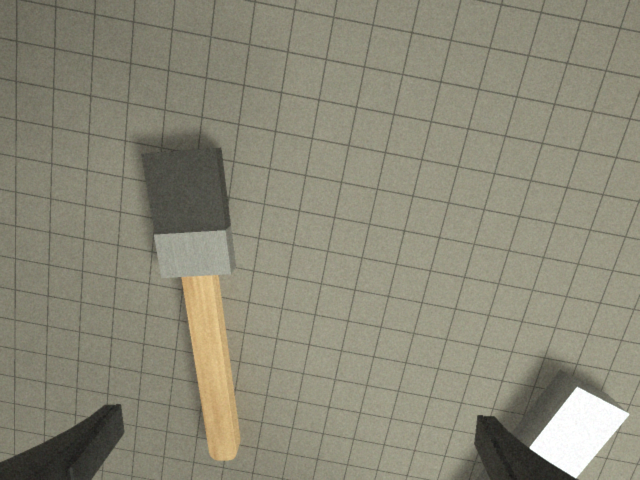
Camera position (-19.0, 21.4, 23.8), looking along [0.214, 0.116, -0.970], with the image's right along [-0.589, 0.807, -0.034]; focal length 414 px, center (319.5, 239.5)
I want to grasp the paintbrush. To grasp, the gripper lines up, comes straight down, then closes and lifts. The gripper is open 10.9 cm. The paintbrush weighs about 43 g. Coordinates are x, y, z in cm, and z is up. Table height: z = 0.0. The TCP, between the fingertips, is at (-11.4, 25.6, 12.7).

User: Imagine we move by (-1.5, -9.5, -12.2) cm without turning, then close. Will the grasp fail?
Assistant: No
